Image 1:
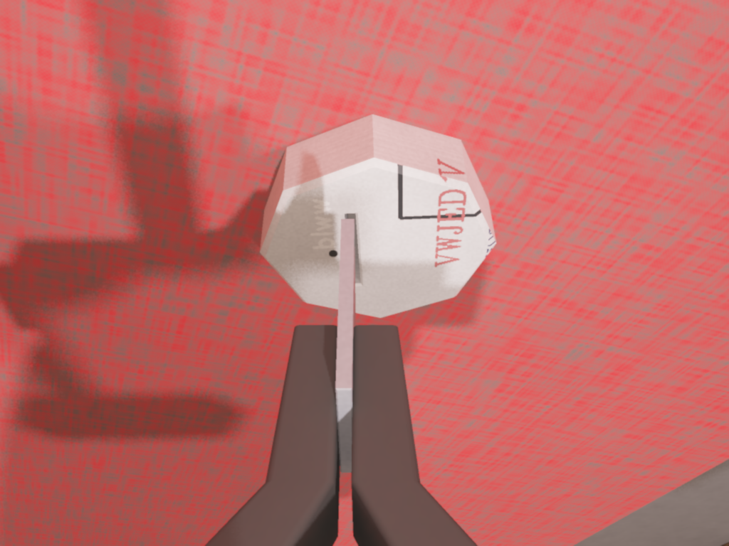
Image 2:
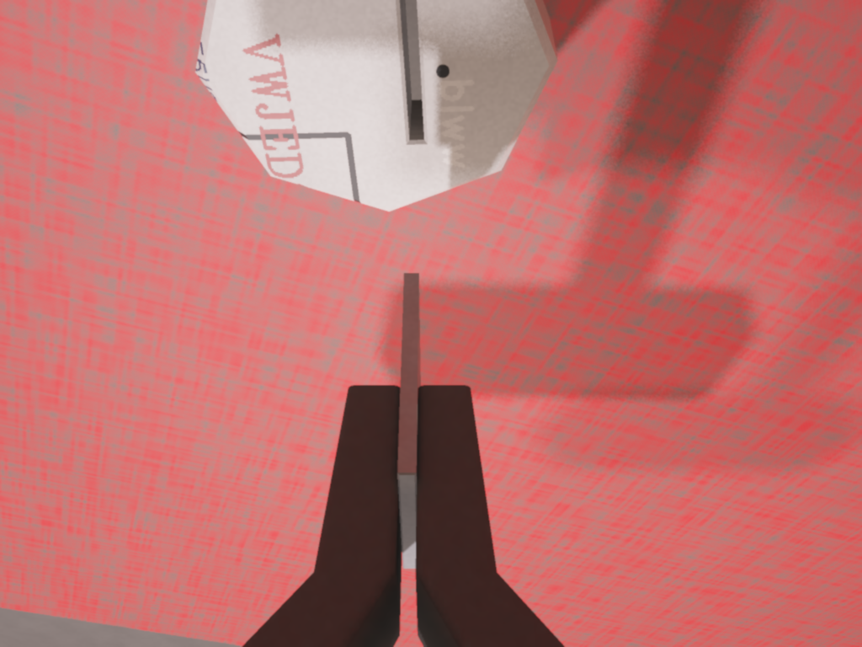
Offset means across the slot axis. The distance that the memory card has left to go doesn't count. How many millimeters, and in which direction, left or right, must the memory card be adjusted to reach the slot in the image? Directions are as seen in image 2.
2.1 mm, left
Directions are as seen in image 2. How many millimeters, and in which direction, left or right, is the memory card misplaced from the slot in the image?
2.1 mm, right
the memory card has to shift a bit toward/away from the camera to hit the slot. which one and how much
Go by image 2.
toward, 26.8 mm
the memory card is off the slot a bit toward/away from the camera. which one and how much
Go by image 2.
away, 26.8 mm
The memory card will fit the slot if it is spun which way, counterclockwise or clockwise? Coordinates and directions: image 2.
counterclockwise
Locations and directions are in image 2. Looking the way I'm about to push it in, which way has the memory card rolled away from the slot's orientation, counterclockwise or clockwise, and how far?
Clockwise, 2°.
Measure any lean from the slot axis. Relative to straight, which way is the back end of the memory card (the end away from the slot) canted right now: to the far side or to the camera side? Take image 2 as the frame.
Far side
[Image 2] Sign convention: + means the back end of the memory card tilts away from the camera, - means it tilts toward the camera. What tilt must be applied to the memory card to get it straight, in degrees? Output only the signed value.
-2
